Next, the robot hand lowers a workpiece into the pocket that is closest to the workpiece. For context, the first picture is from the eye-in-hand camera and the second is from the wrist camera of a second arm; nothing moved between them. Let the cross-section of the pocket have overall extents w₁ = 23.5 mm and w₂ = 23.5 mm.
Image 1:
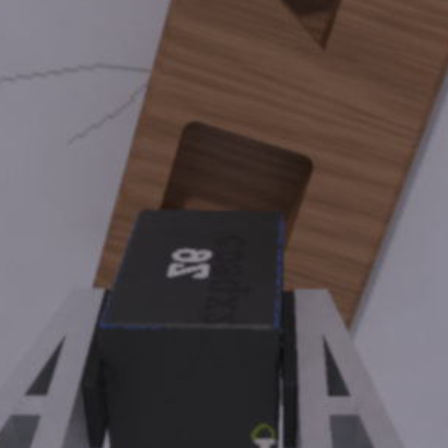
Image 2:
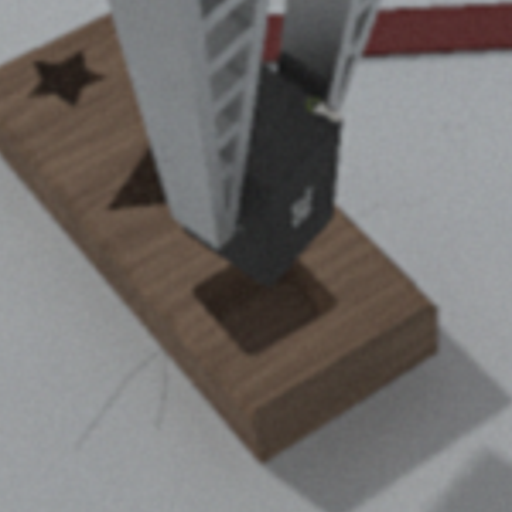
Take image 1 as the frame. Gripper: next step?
Swing the workpiece's back end 9° to the near side, pivoting on its tip. Twist it 18° clockwise, as seen from its back end. Move the workpiece 2 mm right and 4 mm to the near side. Then guide it straight in.
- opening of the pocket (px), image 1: (232, 201)
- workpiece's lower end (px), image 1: (212, 273)
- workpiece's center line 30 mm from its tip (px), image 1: (192, 388)
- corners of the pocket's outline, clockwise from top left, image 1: (186, 117), (317, 158), (275, 280), (149, 243)
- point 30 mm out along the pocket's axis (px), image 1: (225, 255)
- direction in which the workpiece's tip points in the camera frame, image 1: [0.03, -0.50, 0.87]
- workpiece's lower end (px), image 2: (259, 224)
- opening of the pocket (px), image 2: (264, 296)
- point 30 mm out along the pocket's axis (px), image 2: (250, 203)
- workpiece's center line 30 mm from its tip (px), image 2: (260, 129)
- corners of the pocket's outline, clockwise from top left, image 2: (187, 289), (278, 236), (342, 304), (249, 359)
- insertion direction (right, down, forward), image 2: [0.00, 0.55, 0.83]
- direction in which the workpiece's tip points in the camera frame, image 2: [-0.11, 0.45, 0.89]
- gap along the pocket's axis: 28 mm
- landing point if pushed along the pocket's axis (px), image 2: (271, 310)
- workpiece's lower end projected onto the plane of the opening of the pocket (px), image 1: (220, 221)
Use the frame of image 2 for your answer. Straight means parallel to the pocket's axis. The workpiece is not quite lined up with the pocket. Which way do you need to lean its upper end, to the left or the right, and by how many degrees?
To the left, 5°
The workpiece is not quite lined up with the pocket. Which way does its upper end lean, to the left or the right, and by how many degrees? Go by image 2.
To the right, 5°
